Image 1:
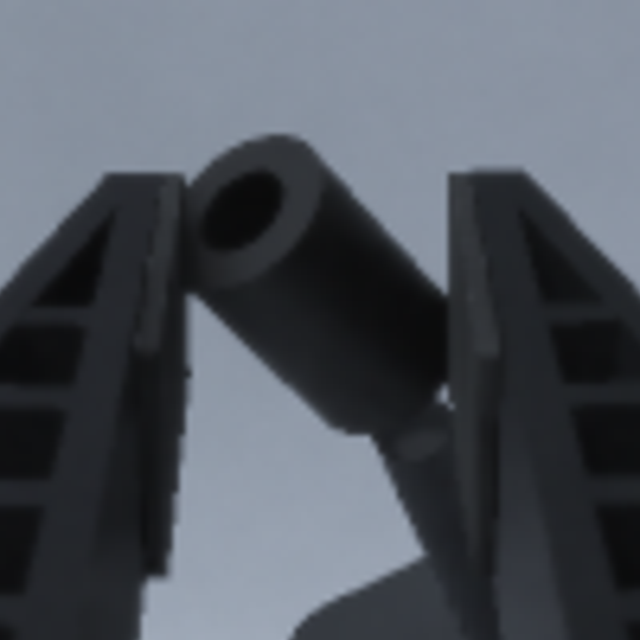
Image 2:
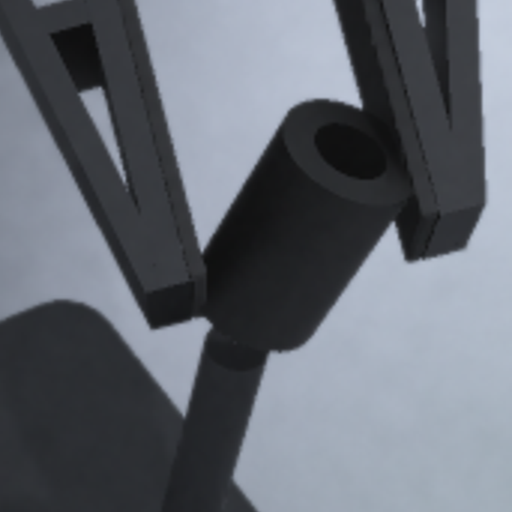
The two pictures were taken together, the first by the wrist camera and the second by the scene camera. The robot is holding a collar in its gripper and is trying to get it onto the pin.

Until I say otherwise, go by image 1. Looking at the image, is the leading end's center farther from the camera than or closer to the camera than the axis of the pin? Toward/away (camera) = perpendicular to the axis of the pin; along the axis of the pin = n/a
Farther
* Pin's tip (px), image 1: (412, 427)
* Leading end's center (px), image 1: (388, 362)
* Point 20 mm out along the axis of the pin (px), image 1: (349, 279)
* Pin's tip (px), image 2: (237, 345)
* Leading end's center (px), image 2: (252, 301)
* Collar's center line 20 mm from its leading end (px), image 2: (341, 165)
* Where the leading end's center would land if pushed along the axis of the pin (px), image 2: (238, 351)
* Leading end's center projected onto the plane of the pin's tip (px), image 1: (412, 419)
